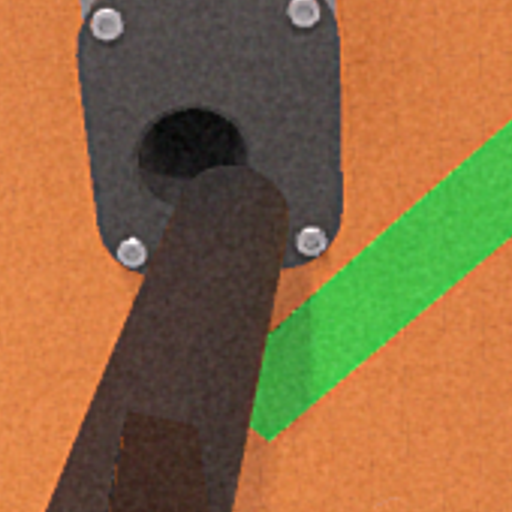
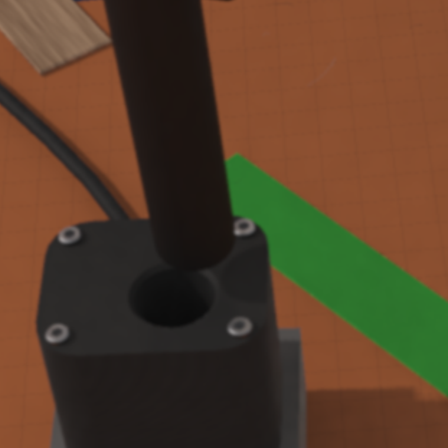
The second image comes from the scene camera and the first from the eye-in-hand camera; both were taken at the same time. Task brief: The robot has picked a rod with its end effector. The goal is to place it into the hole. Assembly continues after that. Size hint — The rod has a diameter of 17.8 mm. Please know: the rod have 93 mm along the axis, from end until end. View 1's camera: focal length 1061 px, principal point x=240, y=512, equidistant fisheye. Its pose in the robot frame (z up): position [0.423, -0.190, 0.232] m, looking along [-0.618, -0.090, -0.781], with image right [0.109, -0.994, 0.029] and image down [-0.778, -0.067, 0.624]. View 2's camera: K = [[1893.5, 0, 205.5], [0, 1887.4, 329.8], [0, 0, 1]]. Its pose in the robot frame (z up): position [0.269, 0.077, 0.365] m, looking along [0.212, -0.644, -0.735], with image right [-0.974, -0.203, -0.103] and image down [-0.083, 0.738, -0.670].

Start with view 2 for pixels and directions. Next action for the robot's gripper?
Tilt the rod's tail end 9 degrees away from the viewer, pivoting on its leading end. Move the rod 6.5 mm to the left and 4.8 mm toward the viewer. Then guide it straight in.
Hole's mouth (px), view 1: x=193, y=162
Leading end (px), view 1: x=232, y=218
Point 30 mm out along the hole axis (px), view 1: x=191, y=236
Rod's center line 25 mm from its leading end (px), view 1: x=209, y=291
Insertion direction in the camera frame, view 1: [-0.03, -0.62, 0.78]
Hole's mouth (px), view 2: x=173, y=294
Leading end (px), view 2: x=195, y=237
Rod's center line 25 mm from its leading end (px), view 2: x=182, y=165
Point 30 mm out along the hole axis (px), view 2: x=157, y=194
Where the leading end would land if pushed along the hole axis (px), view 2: x=200, y=273
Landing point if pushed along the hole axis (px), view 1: x=231, y=192
